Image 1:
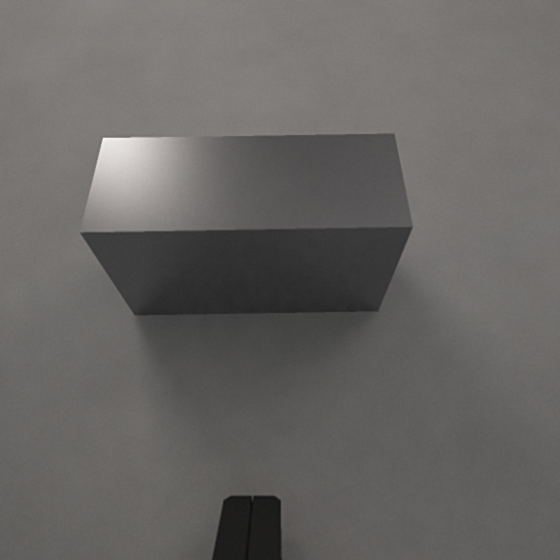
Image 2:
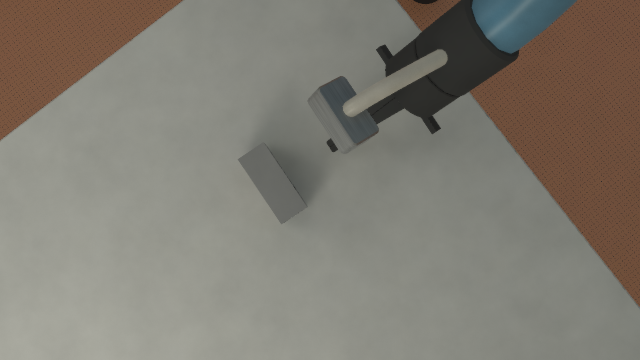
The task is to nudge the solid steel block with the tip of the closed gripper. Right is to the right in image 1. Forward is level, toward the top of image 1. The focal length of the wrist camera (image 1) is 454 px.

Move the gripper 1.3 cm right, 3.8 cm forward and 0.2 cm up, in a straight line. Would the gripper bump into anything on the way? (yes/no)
no

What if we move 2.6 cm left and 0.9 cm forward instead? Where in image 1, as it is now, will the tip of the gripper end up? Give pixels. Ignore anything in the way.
[153, 460]
